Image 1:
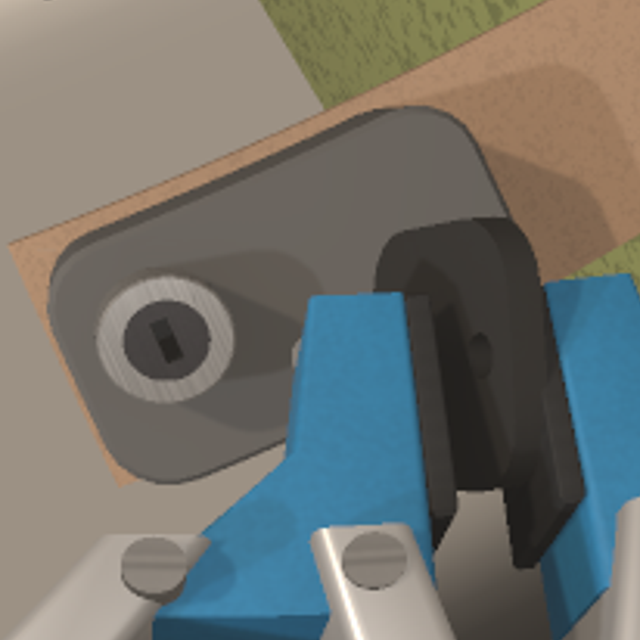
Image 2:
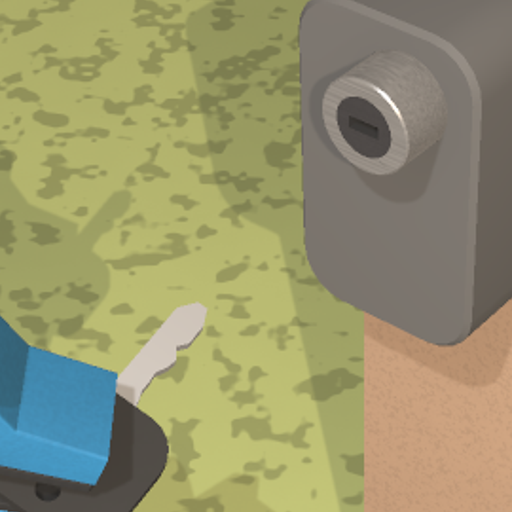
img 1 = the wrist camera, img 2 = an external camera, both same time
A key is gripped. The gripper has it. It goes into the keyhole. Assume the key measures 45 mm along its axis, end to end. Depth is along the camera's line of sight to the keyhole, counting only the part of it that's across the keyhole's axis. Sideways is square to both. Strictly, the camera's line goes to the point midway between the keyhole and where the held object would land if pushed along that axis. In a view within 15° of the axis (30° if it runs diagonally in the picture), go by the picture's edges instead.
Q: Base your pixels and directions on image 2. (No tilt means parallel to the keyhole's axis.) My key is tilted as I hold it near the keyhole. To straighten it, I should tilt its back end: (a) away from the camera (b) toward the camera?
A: b
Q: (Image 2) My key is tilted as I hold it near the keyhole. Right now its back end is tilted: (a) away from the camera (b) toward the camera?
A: a
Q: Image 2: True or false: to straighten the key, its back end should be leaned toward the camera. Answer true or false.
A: true
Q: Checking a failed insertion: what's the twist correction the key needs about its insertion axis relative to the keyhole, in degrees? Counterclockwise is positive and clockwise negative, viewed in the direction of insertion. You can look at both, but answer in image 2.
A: 24°
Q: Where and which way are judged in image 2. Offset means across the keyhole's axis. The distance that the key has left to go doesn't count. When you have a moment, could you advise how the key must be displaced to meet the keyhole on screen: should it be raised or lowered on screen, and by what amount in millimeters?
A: Raised, 8 mm
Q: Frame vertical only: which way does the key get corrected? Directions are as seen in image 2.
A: Toward the top
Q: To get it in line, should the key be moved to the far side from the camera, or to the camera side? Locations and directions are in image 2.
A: To the camera side, 9 mm.
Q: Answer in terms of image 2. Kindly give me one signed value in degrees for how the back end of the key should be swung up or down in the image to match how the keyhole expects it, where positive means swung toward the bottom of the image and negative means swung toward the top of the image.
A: -12°
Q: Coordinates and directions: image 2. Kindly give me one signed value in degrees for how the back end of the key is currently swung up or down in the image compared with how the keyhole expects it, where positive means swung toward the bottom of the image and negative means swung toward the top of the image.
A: +12°
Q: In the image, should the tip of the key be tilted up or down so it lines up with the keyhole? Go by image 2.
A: down
